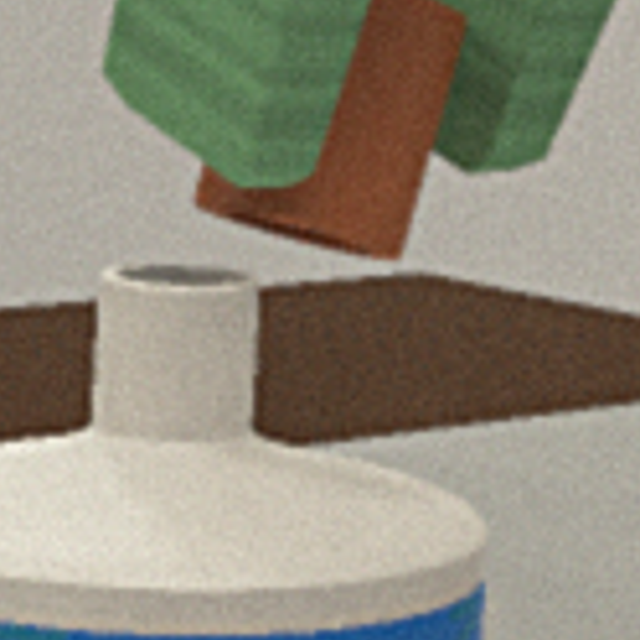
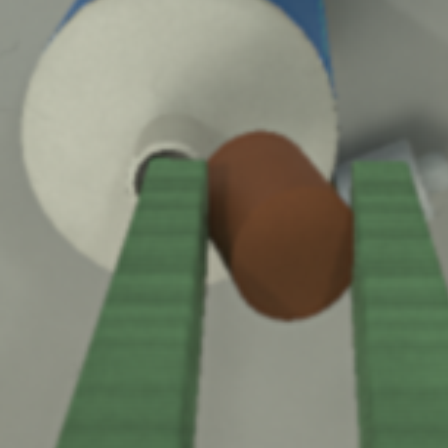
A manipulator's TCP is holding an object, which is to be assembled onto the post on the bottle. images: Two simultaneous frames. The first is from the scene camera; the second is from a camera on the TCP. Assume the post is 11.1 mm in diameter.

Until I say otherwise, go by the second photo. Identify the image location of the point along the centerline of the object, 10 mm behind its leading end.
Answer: (277, 223)
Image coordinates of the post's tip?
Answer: (168, 183)
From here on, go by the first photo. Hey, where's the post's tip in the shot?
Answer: (180, 275)
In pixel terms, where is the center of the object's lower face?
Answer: (296, 233)
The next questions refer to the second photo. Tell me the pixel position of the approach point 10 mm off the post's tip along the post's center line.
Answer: (161, 217)
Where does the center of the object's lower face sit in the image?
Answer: (254, 190)
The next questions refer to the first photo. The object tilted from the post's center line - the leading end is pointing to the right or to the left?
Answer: left
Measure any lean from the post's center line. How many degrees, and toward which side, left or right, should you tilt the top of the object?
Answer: 12 degrees, left
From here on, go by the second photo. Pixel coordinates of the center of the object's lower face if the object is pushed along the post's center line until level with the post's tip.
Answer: (254, 182)
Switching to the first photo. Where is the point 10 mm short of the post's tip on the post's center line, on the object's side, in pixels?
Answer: (189, 134)
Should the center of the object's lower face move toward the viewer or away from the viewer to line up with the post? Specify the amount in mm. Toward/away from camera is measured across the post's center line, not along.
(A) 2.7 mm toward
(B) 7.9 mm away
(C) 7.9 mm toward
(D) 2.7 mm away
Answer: C
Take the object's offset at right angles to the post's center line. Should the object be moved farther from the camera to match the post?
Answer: No
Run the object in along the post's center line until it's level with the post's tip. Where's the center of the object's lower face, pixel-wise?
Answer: (294, 265)
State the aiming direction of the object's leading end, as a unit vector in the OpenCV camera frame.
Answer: [-0.25, 0.95, -0.17]
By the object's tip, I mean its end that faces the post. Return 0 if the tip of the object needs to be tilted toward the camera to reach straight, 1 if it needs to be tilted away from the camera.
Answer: 1
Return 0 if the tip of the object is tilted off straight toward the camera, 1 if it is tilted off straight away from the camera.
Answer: 0
